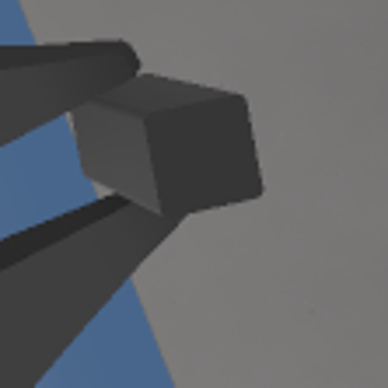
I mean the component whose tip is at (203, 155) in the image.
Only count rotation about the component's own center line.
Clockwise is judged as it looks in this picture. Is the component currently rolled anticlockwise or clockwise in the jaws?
Clockwise

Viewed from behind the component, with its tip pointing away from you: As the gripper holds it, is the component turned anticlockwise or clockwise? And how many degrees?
19.7° anticlockwise

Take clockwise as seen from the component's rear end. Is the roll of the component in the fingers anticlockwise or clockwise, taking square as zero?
Anticlockwise
